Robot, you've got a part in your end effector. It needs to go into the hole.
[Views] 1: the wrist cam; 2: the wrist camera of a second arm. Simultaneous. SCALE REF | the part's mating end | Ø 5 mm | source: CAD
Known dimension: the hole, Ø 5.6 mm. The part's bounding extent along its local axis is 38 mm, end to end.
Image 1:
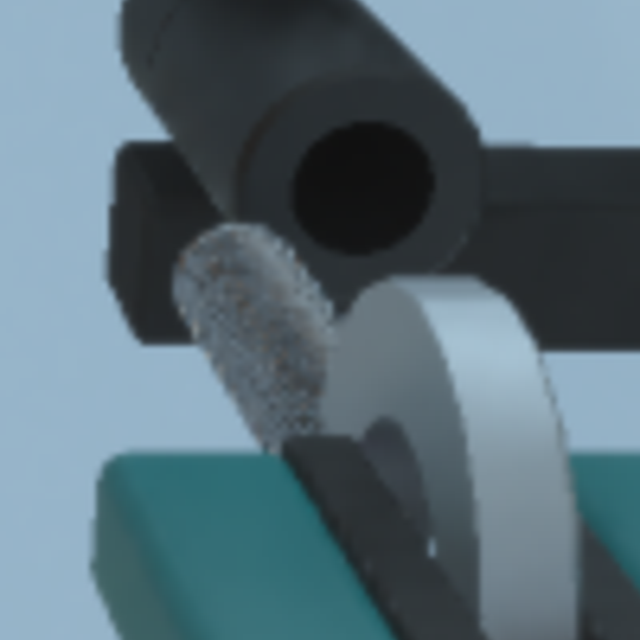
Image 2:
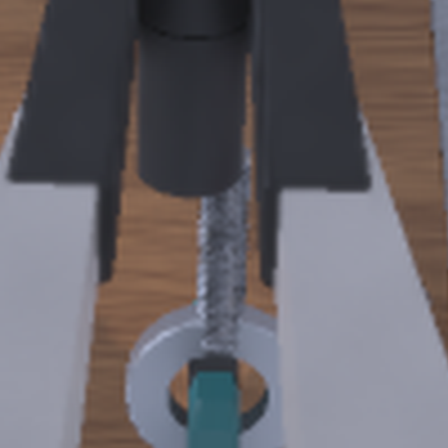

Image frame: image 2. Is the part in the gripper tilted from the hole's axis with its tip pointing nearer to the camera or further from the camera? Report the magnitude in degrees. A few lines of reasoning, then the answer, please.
Tip at [226, 152]
20 mm back along its center line: [220, 323]
If it were straight, that would be at [220, 323]
The difference has a component of 0.0 px nearer to the camera
At about 6.18 px/mm, that's 0.0 / 6.18 = 0.0 mm
Its tail end leans asin(0.0 / 20) = 0° that way
Answer: 0 degrees
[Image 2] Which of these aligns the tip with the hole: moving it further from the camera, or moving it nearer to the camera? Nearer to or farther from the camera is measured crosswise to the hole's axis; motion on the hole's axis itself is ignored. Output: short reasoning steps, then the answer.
Image 2: tip at [226, 152], hole at [189, 171]
Image 1: tip at [234, 279], hole at [362, 188]
Let g be the gap along the axis, d the offset away from image 2's camera, and s the offset to the right in image 2
s ≈ 3.5 mm
In image 2 it looks -1.9 mm out along the axis: 0.85 g - 0.52 d + 0.01 s = -1.9
In image 1 it looks -6.0 mm across the axis (right is positive): -0.76 d - 0.65 s = -6.0
Solving: g = 0.7 mm, d = 4.9 mm
Answer: Nearer
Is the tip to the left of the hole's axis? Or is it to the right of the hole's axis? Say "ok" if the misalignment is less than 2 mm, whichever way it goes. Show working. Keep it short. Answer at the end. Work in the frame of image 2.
Tip at [226, 152], hole at [189, 171]
Gap along the axis ≈ 0.7 mm
Pushed straight in, it lands at [227, 145]
Its miss has a component of 36.4 px to the right
Scale that way ≈ 10.53 px/mm
Offset = 36.4 / 10.53 = 3.5 mm
Answer: Right
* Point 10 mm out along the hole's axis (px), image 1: [434, 275]
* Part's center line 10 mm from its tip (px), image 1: [296, 372]
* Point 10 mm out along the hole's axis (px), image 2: [187, 261]
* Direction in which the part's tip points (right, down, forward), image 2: [0.03, -0.93, -0.36]
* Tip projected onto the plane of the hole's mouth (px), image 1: [230, 273]
